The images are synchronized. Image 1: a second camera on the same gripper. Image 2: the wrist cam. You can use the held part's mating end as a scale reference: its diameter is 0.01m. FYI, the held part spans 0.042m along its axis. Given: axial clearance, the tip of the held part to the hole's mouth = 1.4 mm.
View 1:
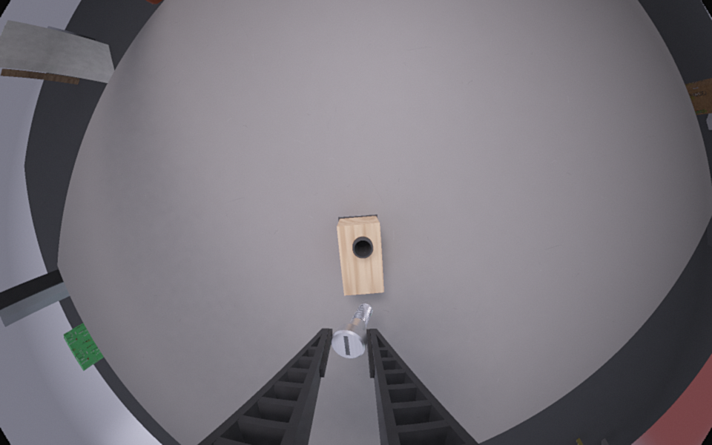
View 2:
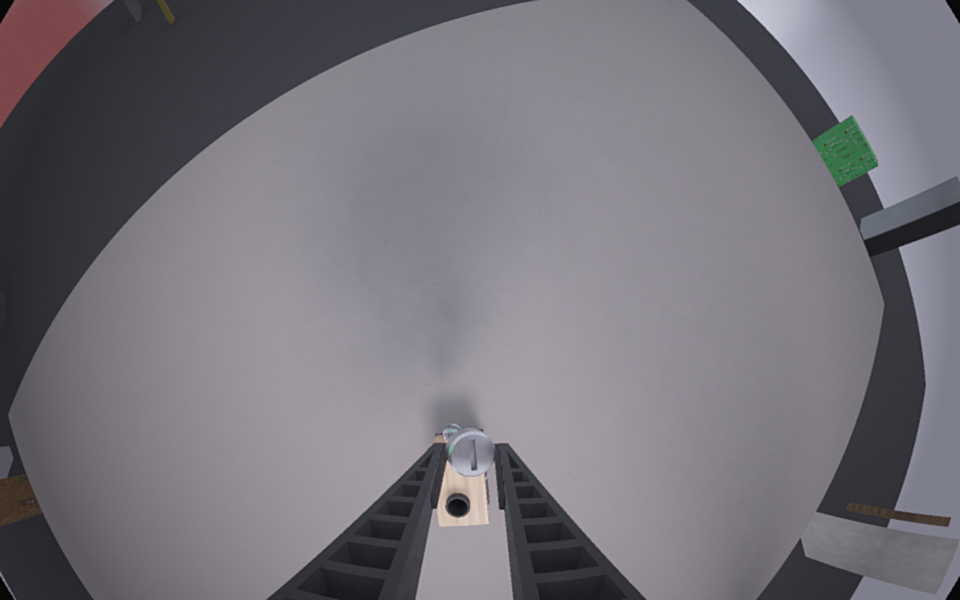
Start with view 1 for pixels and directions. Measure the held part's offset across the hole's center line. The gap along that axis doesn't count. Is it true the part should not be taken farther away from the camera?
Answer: Yes
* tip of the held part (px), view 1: (365, 309)
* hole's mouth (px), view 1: (362, 248)
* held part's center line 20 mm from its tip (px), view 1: (357, 325)
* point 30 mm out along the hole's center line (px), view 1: (364, 264)
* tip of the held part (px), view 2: (452, 433)
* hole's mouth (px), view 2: (457, 507)
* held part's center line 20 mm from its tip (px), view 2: (460, 442)
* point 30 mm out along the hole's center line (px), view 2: (453, 533)
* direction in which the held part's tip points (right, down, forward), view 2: [-0.27, 0.16, 0.95]
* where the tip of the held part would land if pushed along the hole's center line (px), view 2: (452, 432)
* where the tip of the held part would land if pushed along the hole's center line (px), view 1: (365, 308)
